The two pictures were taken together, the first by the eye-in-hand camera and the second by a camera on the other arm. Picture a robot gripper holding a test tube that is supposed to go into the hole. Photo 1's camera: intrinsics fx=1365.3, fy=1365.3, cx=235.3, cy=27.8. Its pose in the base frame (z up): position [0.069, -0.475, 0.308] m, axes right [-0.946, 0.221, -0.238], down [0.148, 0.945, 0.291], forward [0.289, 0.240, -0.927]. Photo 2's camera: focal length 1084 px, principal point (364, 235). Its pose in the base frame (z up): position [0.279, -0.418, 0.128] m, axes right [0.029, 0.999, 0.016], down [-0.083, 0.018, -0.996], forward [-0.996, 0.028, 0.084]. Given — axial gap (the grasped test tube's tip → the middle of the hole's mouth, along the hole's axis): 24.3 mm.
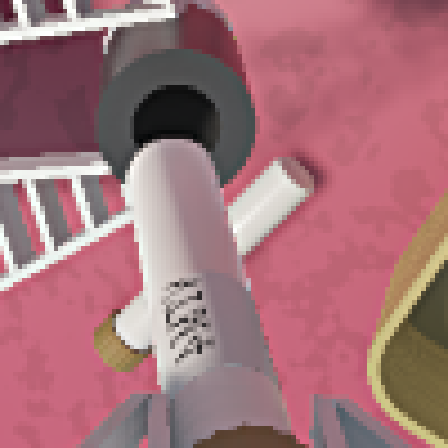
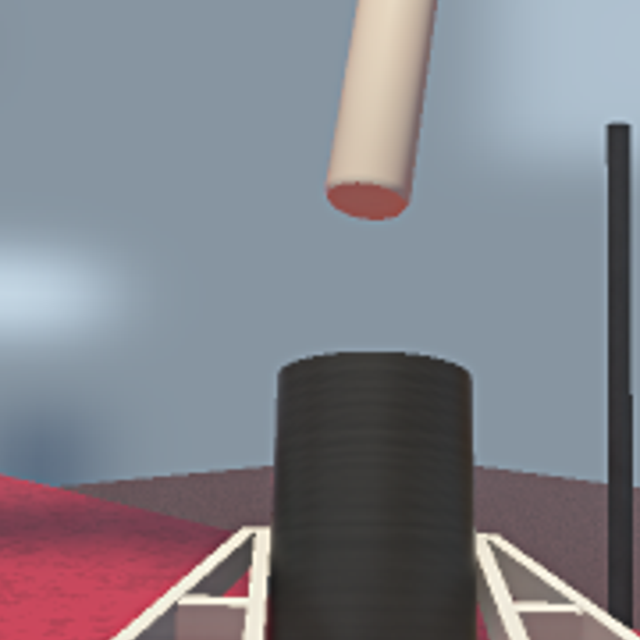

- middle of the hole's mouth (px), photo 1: (176, 127)
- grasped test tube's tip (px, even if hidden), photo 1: (171, 174)
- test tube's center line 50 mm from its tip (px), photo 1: (221, 392)
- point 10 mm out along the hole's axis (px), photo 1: (177, 148)
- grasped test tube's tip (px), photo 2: (366, 201)
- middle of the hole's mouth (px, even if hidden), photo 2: (374, 378)
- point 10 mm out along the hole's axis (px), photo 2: (375, 304)
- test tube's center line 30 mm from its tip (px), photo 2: (394, 23)
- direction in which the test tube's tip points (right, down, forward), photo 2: [-0.14, 0.89, -0.44]
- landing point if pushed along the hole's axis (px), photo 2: (363, 376)
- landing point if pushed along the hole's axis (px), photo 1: (168, 119)

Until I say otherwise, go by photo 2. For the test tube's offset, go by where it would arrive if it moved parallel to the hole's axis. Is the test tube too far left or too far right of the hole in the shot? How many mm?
Left, 1 mm

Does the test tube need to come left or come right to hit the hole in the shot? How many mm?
Right, 1 mm

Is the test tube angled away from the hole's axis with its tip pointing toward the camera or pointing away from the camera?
toward

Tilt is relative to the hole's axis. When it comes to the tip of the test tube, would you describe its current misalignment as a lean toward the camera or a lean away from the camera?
Toward

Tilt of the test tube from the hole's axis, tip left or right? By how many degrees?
left, 7°

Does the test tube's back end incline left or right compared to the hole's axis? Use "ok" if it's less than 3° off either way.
right

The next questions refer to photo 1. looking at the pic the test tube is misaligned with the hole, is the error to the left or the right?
to the left
